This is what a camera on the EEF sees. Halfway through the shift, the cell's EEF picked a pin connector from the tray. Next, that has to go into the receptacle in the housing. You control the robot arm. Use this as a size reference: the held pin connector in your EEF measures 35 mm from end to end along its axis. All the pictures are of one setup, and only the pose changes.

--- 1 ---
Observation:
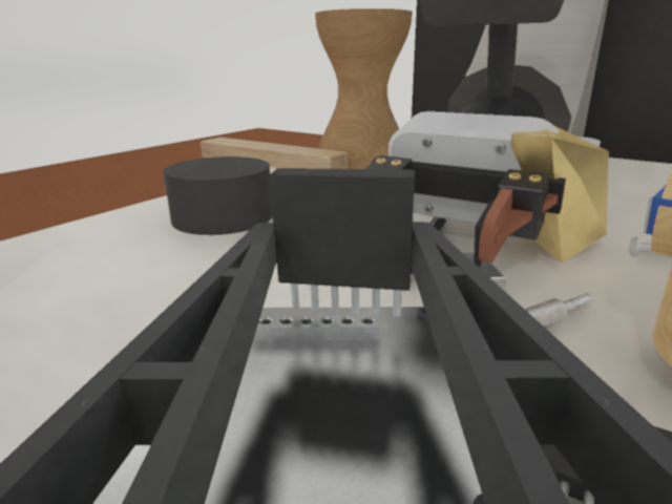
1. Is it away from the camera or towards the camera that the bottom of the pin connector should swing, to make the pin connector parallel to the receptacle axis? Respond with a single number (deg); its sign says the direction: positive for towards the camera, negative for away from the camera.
1

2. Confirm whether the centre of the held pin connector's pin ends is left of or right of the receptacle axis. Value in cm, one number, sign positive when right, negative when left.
0.72

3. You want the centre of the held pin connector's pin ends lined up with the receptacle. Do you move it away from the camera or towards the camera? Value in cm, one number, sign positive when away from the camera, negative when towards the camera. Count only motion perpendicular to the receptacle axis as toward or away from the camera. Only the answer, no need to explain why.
-0.03

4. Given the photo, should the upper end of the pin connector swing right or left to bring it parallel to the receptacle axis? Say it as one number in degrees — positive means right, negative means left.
1

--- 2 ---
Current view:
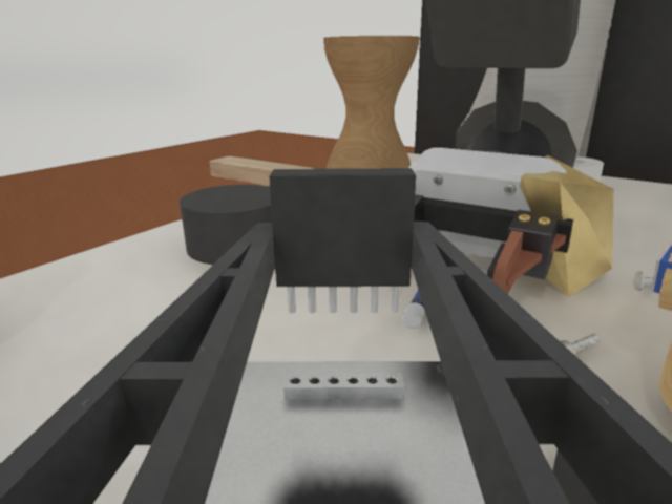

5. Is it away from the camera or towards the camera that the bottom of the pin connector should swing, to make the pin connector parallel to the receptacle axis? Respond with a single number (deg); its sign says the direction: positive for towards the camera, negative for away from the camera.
0

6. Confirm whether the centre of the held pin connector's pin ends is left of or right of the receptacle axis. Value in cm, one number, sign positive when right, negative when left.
0.00

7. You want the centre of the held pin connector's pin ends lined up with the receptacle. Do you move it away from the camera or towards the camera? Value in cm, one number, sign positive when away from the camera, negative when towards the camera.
0.00

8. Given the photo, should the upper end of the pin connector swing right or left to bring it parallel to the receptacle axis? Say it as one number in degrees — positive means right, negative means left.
0

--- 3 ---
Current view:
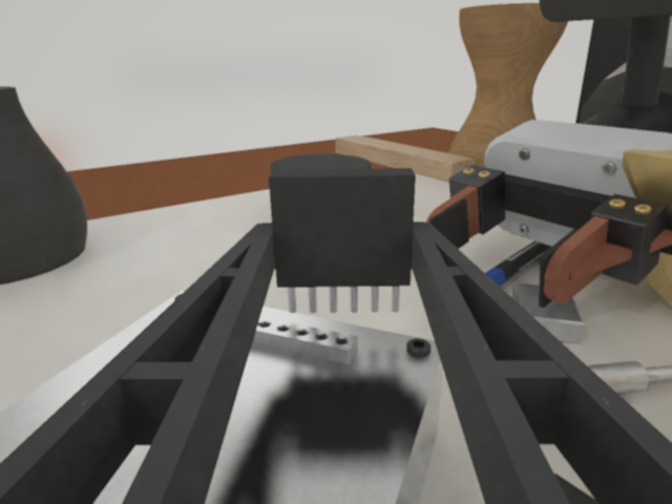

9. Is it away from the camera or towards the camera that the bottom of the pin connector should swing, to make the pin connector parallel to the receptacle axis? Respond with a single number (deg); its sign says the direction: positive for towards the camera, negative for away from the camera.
1

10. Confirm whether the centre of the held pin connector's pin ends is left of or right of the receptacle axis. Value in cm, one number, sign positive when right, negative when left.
1.26

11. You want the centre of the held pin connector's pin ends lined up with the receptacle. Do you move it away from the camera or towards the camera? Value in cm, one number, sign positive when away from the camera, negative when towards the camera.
-0.41

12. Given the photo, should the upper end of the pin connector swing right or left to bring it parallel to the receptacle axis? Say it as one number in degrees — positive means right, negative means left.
1

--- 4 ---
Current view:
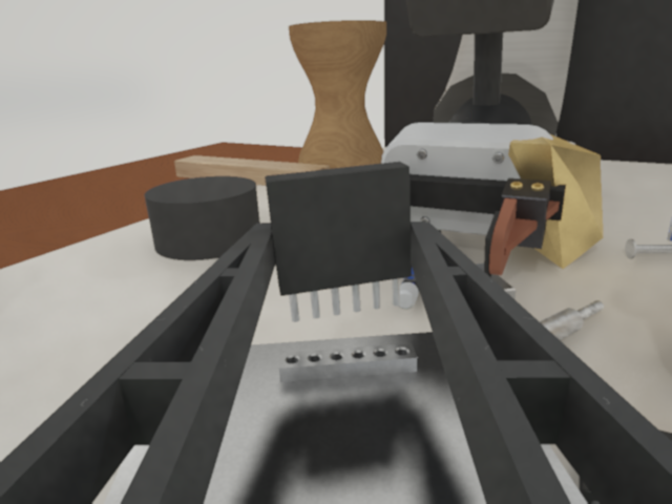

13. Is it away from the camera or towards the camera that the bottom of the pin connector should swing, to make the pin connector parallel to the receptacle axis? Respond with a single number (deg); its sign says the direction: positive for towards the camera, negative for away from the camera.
-1

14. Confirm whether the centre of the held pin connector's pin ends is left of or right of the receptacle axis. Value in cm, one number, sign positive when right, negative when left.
0.03

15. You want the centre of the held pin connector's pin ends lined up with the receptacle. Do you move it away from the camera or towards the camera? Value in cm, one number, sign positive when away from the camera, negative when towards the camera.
-0.98

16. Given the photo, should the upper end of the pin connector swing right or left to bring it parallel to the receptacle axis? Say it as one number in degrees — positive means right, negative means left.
2

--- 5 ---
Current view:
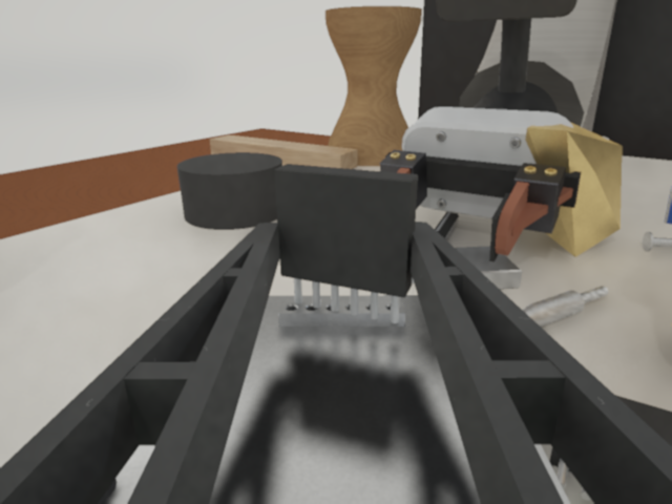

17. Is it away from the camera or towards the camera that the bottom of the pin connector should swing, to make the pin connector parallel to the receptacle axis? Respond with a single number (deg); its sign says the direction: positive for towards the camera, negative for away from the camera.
0

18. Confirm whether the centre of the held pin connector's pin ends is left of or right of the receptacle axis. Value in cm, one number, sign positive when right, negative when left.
0.07

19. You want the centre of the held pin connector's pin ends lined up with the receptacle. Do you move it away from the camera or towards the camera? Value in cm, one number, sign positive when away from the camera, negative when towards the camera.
0.22

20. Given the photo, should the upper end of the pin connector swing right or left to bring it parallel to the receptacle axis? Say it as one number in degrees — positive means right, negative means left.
0

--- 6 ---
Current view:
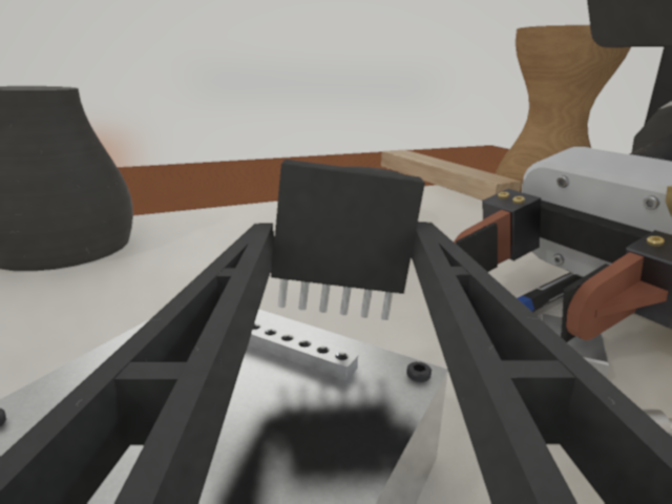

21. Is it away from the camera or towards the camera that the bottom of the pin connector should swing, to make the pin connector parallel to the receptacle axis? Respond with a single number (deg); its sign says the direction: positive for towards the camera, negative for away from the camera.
-3

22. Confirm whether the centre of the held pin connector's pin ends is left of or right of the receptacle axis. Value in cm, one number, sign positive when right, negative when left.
0.90

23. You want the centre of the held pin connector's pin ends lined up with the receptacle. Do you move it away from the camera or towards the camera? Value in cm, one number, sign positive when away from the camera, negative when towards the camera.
-0.21

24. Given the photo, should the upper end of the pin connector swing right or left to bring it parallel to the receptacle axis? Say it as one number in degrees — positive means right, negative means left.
-6

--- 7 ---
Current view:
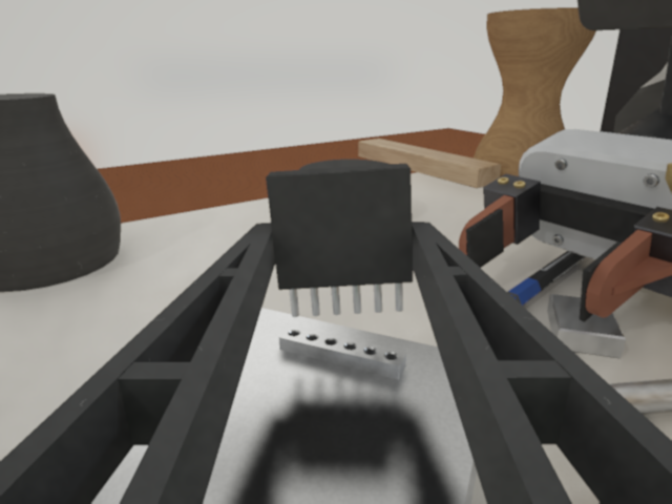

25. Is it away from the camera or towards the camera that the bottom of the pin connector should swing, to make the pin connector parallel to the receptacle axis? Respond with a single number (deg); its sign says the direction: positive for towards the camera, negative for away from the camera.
-4

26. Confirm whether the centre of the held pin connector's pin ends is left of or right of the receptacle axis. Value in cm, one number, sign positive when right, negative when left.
0.17

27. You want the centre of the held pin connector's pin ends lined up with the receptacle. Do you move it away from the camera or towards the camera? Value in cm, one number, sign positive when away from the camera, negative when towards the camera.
-0.37

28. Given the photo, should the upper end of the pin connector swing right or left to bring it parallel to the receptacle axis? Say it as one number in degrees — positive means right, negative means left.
3
